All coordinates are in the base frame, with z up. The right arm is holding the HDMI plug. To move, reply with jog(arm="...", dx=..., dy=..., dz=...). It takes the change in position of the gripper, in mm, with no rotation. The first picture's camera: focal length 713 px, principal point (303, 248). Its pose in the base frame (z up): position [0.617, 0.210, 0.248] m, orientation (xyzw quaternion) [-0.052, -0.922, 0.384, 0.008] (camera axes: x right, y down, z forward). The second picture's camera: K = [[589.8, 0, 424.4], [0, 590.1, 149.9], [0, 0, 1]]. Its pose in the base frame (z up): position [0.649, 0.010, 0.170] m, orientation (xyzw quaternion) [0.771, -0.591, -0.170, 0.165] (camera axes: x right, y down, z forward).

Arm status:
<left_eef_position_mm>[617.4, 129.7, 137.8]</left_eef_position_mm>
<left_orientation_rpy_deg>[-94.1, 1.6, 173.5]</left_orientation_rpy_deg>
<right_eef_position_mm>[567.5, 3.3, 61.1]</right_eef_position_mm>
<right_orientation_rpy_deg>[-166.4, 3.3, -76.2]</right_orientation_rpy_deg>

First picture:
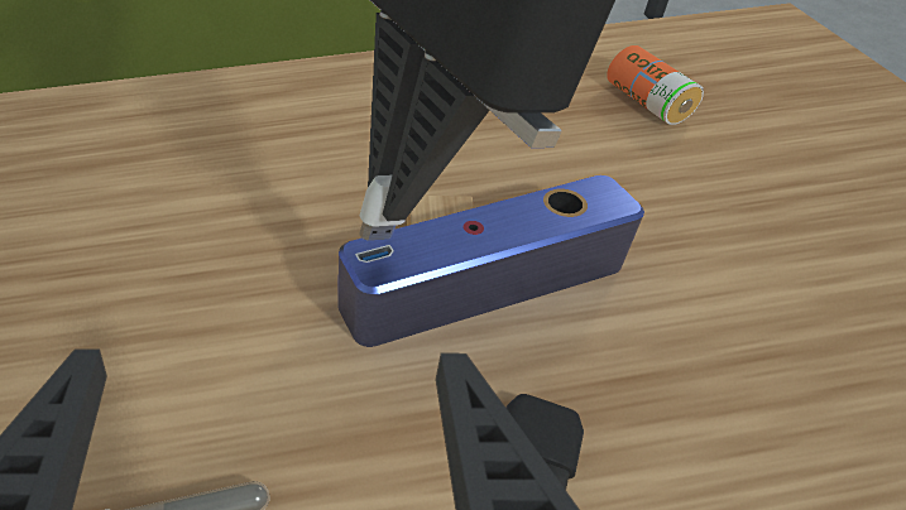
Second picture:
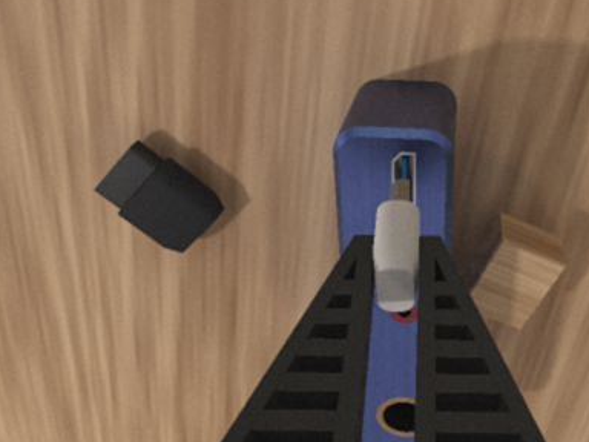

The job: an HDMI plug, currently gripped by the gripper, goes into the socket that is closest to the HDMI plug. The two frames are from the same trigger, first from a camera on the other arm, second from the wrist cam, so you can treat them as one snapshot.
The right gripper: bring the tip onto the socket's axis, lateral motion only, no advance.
jog(arm="right", dx=0.0, dy=0.2, dz=0.0)
